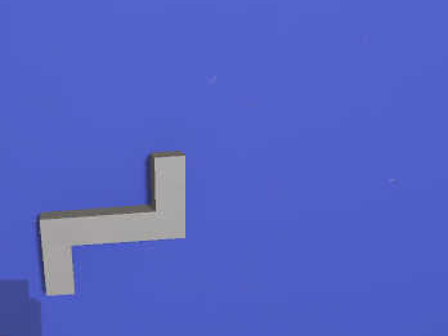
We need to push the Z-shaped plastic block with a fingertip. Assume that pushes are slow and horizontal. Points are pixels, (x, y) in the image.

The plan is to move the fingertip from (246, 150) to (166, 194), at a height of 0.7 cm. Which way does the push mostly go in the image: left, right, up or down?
left

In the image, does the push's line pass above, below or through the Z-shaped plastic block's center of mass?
Through it

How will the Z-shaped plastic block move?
It slides along with almost no turn.
